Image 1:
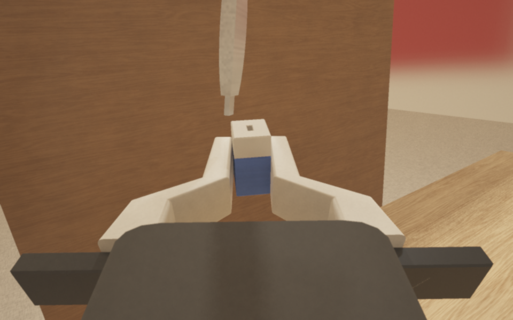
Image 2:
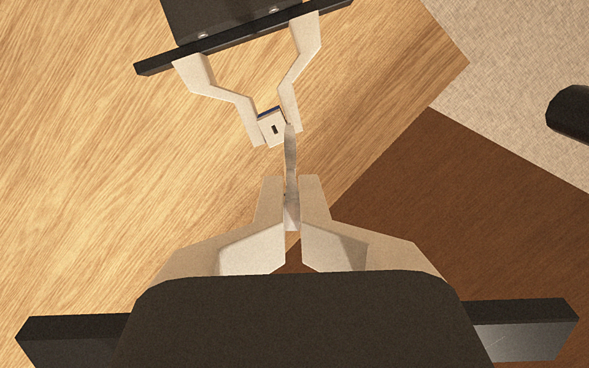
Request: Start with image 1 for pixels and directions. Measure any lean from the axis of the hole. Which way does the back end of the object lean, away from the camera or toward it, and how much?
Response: Away from the camera, 12 degrees.

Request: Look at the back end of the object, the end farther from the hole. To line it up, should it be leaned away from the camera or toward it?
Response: Toward it

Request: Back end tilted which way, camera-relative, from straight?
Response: Away from the camera.

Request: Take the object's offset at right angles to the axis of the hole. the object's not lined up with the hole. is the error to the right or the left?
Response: to the left

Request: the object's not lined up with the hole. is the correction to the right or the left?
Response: to the right

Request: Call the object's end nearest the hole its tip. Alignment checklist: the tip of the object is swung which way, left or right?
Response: left
